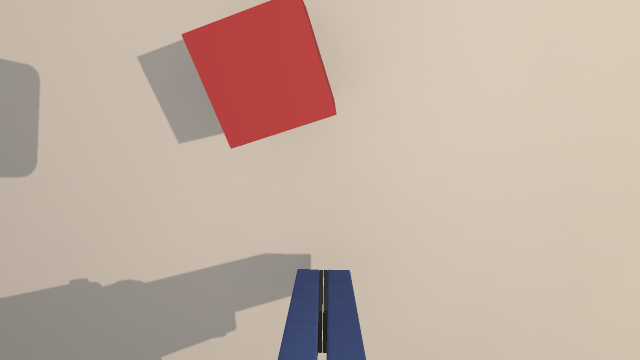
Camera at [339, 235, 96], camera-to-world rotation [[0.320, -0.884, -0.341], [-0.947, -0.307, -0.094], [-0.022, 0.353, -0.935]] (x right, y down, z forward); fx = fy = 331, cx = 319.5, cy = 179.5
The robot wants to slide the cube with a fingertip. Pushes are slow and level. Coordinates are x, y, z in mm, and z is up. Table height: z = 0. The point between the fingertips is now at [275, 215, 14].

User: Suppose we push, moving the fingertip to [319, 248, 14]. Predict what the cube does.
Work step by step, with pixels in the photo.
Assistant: The push goes from [323, 290] to [252, 117].
In the photo, it goes mostly up.
The center of mass is at [271, 72].
The push's line passes left of the center of mass.
Pushing up, left of the center of mass, turns it clockwise.
Answer: It slides, and turns clockwise by about 20° (seen from above).
